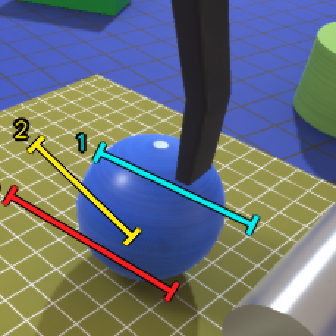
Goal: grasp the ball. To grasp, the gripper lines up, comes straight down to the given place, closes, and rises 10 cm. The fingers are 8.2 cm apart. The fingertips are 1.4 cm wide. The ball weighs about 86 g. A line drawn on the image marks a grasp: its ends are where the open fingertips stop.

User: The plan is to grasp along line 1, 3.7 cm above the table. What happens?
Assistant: It's held firmly, and lifts cleanly.
